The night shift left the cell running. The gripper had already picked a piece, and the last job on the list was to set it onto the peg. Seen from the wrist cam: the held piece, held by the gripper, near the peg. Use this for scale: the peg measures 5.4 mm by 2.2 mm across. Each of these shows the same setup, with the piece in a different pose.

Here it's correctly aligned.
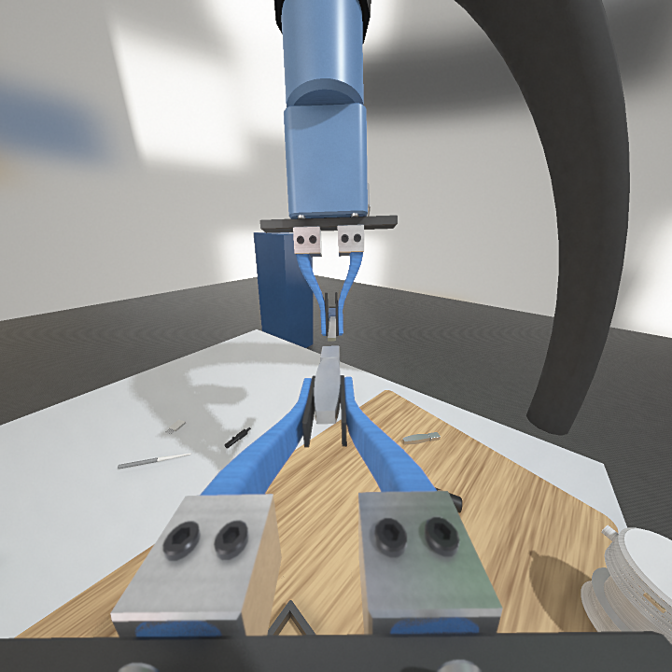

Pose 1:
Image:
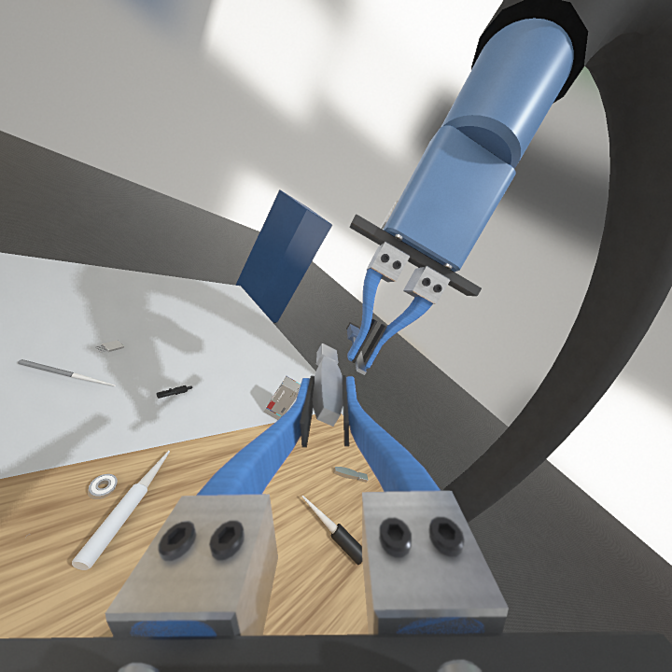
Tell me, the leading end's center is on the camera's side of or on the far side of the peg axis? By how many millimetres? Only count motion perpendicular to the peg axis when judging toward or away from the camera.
Camera's side, 14.2 mm
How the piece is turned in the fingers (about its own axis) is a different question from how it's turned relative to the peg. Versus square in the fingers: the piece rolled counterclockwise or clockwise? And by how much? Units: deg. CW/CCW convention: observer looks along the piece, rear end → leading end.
Clockwise, 30°
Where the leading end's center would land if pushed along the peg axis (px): [327, 350]

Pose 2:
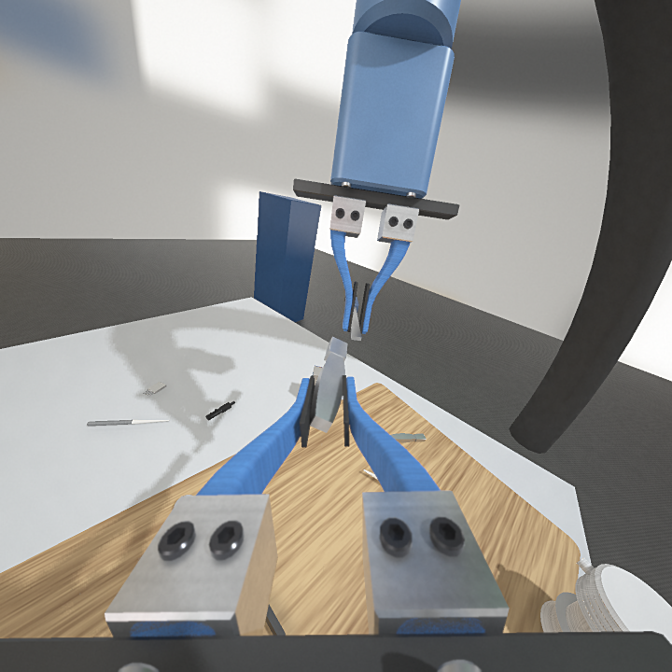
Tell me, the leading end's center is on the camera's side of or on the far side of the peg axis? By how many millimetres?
Far side, 2.7 mm
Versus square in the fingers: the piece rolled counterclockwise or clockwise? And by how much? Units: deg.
Clockwise, 27°
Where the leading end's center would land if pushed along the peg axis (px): [337, 343]

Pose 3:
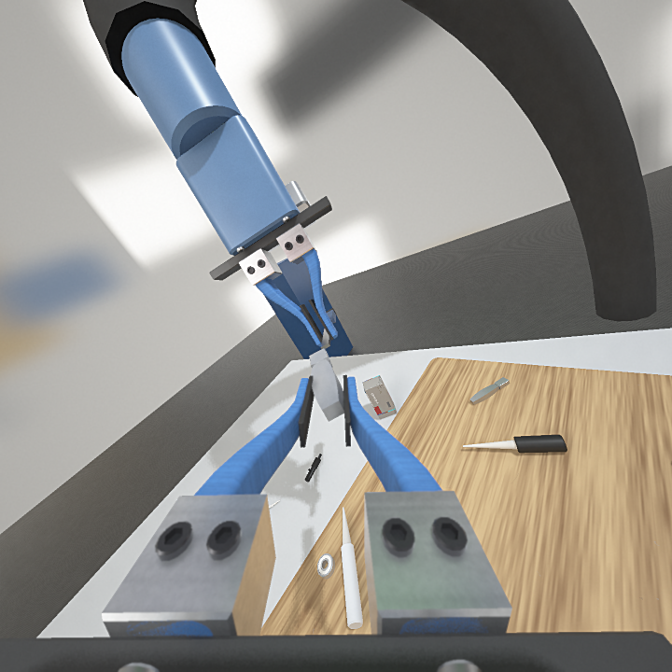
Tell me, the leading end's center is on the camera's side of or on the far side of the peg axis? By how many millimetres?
Far side, 2.1 mm
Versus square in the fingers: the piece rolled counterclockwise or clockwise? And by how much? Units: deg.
Counterclockwise, 24°
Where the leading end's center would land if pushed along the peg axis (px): [320, 349]

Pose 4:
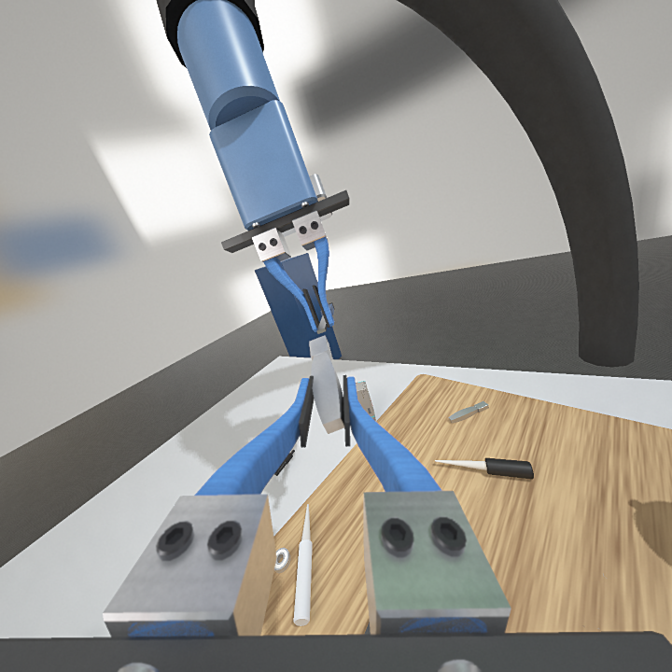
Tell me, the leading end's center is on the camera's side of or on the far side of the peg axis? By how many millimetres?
Far side, 1.5 mm
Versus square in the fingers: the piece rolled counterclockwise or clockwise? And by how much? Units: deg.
Counterclockwise, 18°
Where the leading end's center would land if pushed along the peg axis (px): [321, 333]

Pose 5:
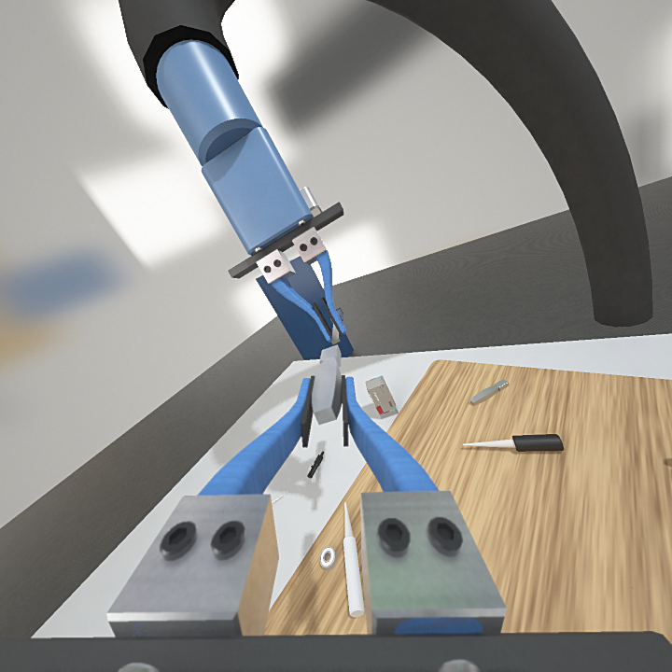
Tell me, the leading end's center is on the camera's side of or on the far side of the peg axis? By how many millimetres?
Camera's side, 0.9 mm
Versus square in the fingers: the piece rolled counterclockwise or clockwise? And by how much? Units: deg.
Counterclockwise, 19°
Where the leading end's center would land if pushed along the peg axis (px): [332, 340]

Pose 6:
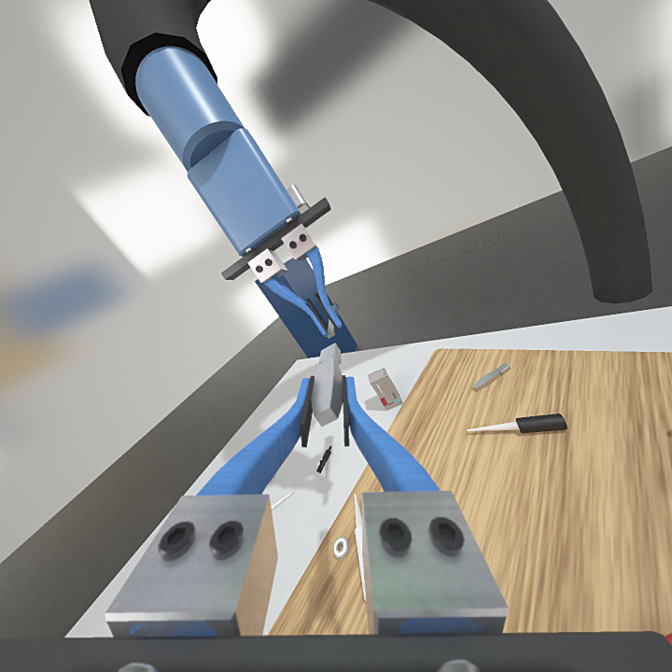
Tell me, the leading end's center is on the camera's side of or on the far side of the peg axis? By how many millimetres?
Far side, 1.0 mm
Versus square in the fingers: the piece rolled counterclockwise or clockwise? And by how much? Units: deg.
Counterclockwise, 29°
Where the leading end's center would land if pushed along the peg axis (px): [332, 337]

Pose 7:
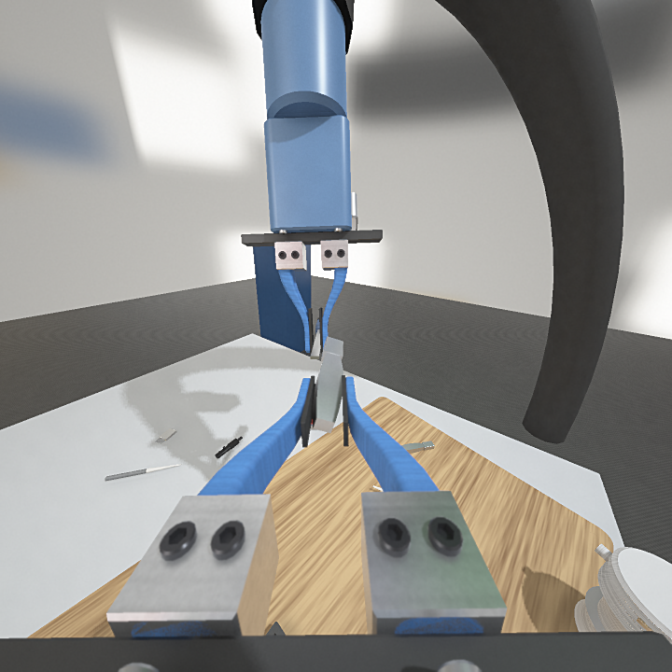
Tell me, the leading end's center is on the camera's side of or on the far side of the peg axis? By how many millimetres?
Camera's side, 16.0 mm
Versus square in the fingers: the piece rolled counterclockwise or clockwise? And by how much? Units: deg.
Clockwise, 19°
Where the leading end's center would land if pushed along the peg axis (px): [333, 336]
